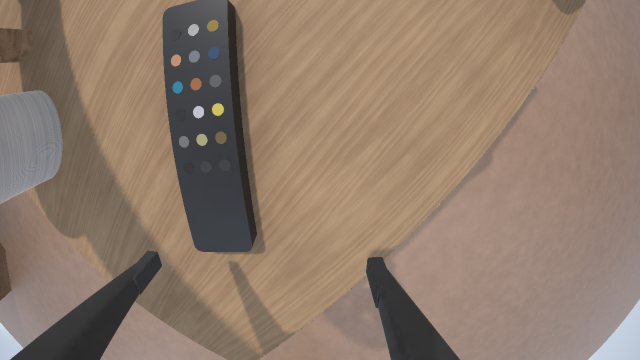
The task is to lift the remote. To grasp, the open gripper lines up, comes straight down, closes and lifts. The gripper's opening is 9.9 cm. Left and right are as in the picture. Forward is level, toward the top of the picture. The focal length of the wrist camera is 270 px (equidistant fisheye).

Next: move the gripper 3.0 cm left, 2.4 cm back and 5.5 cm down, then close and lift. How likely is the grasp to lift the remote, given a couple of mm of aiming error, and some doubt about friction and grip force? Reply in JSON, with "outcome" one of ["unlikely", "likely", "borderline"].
{"outcome": "borderline"}
